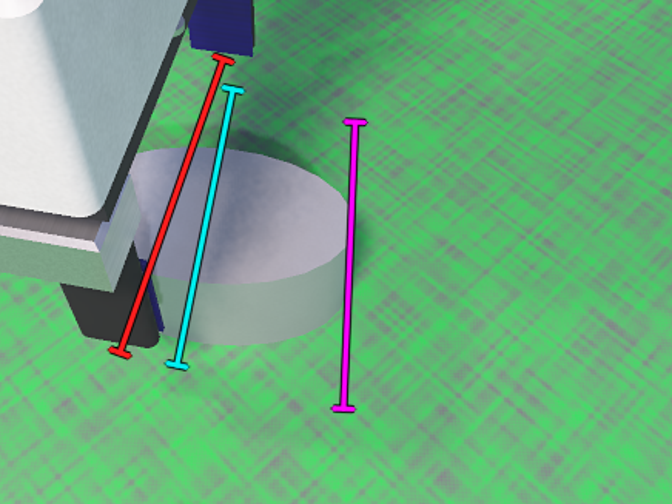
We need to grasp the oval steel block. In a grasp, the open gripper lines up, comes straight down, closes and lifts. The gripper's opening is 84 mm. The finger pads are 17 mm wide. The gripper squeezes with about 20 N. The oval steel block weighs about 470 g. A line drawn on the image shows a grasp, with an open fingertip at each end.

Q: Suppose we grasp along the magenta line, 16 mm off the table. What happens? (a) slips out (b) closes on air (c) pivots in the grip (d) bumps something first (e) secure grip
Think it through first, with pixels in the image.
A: Open fingertips: (343, 408) and (355, 122)
Way in: clear.
The fingers overlap it by 13 mm from their tips.
They meet a corner or a slope.
That's too steep for friction to hold.
Answer: a
